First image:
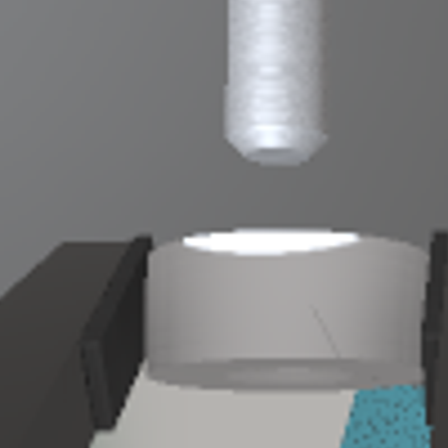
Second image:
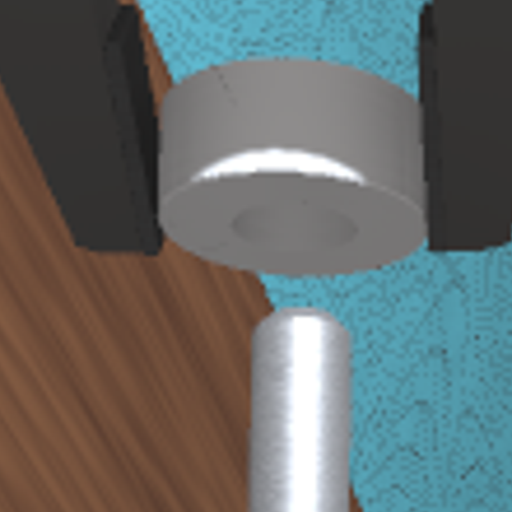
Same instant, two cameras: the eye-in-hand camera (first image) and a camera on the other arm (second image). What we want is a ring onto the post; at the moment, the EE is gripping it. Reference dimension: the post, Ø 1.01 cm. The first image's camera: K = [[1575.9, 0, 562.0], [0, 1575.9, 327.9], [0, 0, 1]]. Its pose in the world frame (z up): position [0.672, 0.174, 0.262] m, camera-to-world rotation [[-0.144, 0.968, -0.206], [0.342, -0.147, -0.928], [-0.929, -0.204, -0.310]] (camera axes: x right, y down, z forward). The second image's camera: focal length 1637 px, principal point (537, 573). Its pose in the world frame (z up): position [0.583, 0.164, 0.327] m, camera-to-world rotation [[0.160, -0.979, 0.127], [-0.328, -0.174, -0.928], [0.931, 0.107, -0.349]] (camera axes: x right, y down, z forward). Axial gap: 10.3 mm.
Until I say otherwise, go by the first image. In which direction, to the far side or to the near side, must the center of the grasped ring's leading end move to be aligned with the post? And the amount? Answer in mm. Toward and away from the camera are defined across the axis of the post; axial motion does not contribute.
near side, 1 mm

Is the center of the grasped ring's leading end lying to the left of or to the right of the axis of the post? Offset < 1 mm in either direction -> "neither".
right

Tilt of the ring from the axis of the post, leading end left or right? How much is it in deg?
0°
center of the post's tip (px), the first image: (278, 156)
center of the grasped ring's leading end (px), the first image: (292, 259)
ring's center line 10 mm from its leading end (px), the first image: (292, 358)
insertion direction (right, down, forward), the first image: [-0.02, -0.99, 0.15]
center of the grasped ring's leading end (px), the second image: (294, 228)
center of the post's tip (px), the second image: (302, 317)
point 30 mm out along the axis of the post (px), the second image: (307, 47)
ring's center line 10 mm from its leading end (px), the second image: (296, 139)
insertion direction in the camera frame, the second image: [0.01, 0.98, -0.19]
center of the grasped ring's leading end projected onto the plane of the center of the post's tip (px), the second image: (292, 322)
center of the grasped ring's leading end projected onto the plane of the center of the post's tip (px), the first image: (292, 159)
